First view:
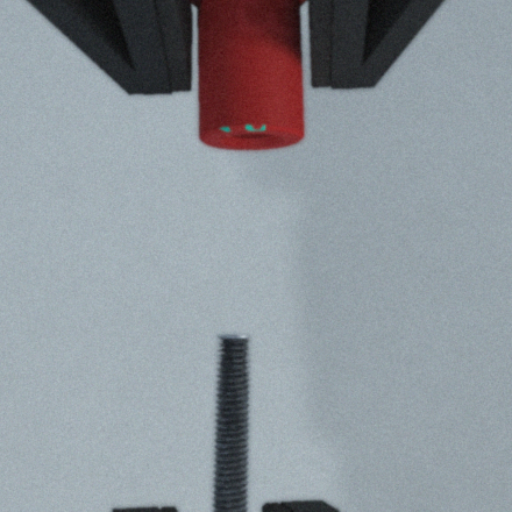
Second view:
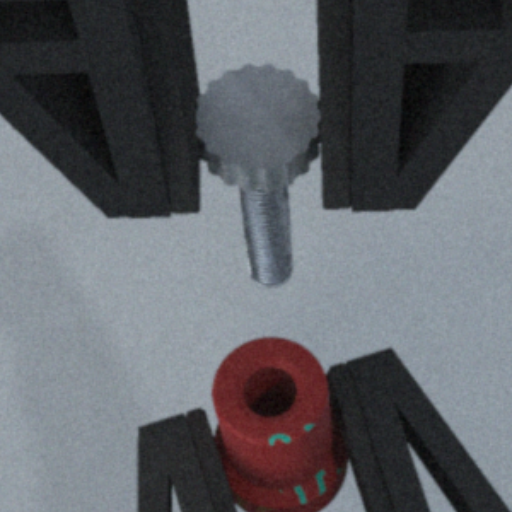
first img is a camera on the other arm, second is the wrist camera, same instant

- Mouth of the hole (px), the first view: x=252, y=140
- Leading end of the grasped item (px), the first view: x=234, y=334
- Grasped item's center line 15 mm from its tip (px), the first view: x=230, y=478
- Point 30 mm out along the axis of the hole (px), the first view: x=258, y=426
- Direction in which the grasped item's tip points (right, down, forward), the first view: [0.02, -0.99, 0.11]
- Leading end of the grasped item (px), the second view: x=270, y=269
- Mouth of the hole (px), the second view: x=269, y=389
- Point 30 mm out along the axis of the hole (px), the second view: x=243, y=258
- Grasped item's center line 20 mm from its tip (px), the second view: x=259, y=138
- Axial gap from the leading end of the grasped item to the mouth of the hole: 20 mm
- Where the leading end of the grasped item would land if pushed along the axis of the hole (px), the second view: x=285, y=356
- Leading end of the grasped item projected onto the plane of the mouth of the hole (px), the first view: x=230, y=146
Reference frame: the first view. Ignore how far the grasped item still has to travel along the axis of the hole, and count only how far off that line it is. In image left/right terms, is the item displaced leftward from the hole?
Yes
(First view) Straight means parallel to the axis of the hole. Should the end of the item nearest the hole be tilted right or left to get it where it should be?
left
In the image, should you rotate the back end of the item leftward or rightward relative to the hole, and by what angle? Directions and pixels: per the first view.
Rightward, 3°
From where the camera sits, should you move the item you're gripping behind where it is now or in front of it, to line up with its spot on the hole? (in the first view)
In front
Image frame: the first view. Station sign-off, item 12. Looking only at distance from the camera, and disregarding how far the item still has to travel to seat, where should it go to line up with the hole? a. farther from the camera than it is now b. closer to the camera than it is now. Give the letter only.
b
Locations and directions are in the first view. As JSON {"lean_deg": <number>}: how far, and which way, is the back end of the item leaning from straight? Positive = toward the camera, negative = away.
{"lean_deg": -4}
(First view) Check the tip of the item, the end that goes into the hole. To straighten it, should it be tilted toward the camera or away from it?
Away from it
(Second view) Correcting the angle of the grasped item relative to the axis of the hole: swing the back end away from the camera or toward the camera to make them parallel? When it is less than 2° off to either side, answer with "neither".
Toward
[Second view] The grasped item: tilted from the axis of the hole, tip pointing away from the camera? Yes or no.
No
